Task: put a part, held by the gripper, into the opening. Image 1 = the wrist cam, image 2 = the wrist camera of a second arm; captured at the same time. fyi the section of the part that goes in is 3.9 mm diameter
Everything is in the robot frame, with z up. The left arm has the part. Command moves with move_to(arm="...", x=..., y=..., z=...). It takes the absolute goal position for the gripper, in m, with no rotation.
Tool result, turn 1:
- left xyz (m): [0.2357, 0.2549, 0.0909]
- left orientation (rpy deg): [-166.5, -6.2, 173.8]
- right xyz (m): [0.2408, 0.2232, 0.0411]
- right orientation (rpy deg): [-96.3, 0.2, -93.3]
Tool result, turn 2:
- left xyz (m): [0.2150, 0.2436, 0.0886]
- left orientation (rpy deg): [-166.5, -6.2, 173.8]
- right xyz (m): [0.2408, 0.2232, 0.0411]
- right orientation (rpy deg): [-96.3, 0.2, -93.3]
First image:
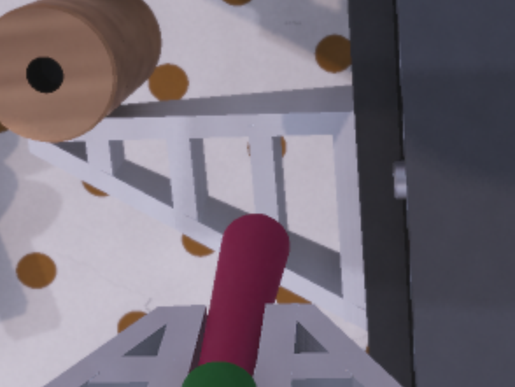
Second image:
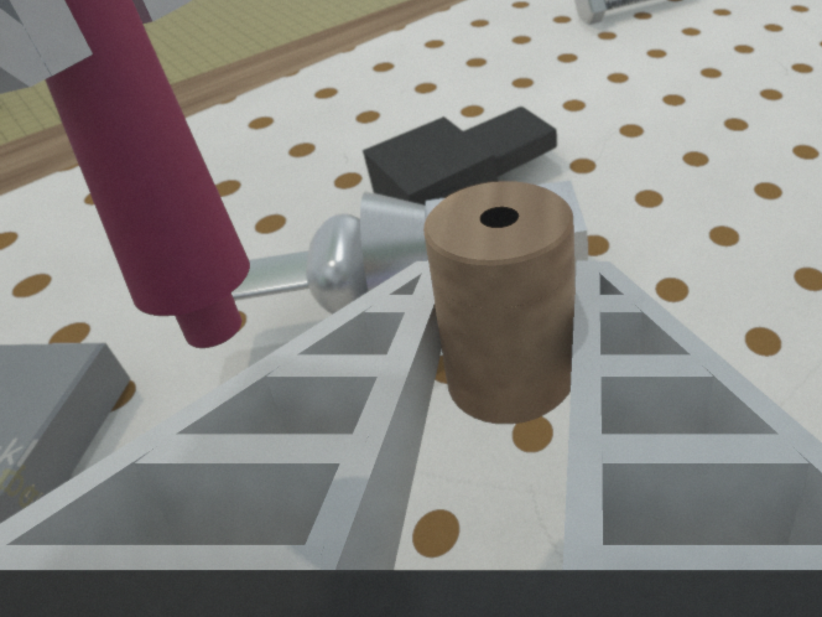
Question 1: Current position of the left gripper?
[0.2150, 0.2436, 0.0886]
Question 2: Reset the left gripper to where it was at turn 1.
move_to(arm="left", x=0.2357, y=0.2549, z=0.0909)
